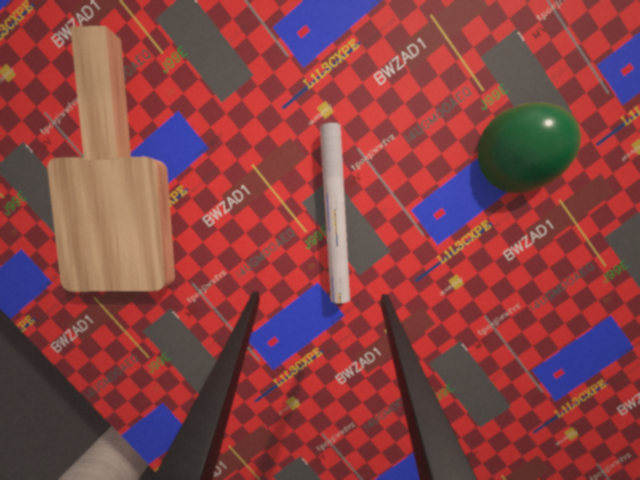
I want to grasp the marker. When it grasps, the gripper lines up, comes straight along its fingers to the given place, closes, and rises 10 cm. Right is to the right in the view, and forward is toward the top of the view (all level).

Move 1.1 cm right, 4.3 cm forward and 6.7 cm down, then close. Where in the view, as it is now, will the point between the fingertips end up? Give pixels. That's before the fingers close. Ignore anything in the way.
(334, 218)

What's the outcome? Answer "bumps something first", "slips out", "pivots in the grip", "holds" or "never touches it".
holds

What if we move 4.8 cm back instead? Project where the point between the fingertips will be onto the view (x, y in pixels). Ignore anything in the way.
(320, 377)

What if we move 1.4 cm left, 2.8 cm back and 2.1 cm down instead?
(299, 327)

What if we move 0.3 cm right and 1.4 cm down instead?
(325, 289)

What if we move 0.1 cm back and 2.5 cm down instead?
(320, 285)
